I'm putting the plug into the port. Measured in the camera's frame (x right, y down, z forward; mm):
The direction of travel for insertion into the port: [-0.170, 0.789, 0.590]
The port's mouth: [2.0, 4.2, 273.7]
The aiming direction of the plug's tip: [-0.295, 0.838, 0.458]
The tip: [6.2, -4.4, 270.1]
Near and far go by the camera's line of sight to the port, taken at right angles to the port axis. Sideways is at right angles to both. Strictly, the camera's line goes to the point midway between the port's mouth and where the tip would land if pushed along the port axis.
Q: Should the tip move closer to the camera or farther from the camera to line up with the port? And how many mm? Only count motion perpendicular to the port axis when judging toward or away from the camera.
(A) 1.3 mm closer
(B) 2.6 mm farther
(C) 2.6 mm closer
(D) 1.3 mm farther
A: C
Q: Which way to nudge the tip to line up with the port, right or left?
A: left
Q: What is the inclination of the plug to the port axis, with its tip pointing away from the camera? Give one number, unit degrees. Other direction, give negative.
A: -9
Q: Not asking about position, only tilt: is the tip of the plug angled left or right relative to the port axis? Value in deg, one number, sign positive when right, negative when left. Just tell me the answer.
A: -6
